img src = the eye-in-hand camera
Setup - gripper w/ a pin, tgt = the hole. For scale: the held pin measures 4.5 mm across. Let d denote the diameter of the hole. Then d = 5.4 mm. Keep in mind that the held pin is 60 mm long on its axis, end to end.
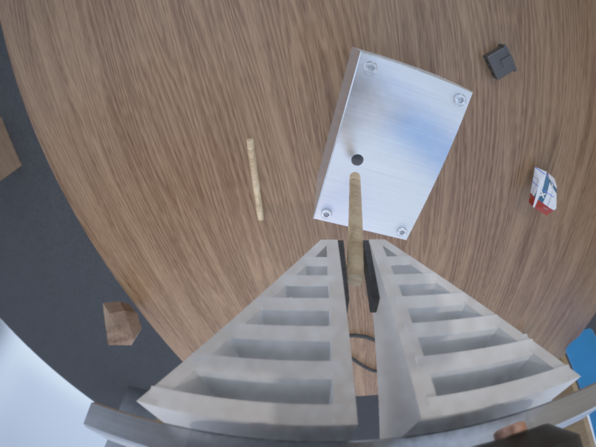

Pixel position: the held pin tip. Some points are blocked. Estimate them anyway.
[354, 176]

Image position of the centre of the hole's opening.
[357, 160]

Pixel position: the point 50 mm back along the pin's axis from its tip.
[355, 256]

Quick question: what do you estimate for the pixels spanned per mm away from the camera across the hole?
2.1

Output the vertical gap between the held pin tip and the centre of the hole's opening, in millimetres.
12 mm

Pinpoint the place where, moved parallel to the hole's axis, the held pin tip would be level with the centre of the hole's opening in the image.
[353, 164]

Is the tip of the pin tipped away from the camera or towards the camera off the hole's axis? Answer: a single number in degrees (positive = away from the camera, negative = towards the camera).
2

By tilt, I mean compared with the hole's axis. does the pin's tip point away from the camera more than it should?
yes

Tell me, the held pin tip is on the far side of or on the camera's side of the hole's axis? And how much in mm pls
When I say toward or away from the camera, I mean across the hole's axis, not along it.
Far side, 2 mm

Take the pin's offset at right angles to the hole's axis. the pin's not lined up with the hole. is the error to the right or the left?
to the left

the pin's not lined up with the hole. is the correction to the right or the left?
to the right

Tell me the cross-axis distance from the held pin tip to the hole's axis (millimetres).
3 mm

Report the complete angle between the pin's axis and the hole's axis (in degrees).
3 degrees
